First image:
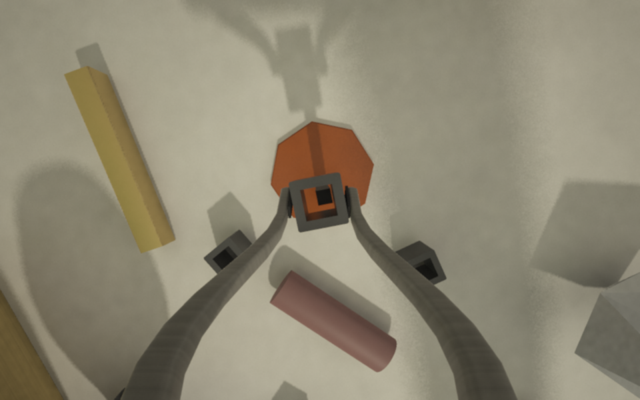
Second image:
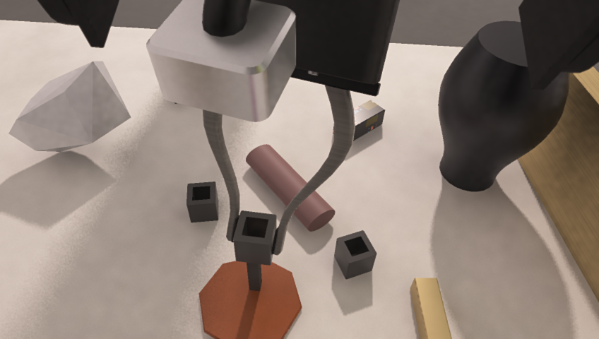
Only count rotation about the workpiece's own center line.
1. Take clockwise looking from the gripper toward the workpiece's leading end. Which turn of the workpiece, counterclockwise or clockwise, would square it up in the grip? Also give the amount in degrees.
Clockwise, 11°
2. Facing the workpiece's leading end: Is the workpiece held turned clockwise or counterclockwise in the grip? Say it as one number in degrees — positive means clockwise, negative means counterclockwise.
11
